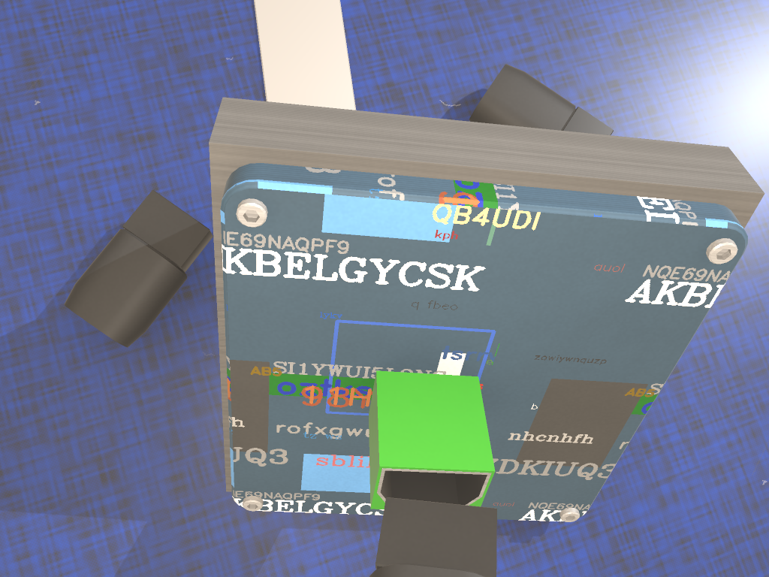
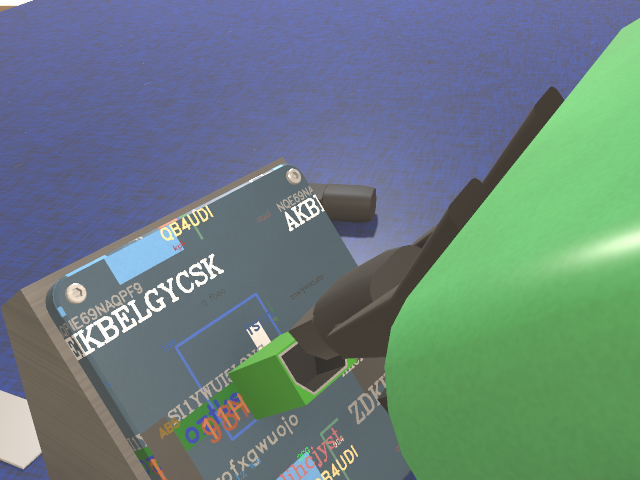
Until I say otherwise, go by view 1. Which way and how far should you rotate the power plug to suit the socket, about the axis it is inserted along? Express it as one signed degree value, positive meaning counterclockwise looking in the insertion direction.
-9°
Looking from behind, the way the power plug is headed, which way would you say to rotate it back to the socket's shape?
Clockwise.
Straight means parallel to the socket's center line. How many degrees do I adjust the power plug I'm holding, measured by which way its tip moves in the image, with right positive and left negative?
-9°
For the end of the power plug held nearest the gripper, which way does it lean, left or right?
left
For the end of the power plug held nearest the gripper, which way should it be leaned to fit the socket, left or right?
right
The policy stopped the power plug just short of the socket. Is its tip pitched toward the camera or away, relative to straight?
Its tip is pitched away from the camera.
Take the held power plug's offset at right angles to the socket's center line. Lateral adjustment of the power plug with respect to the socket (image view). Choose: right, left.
Left
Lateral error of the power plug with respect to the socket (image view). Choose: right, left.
Right
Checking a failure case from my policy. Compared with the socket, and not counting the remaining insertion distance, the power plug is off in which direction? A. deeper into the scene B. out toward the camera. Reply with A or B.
B
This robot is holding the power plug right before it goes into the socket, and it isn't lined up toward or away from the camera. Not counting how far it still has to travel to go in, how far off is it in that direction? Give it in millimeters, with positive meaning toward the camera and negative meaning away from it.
+7.2 mm
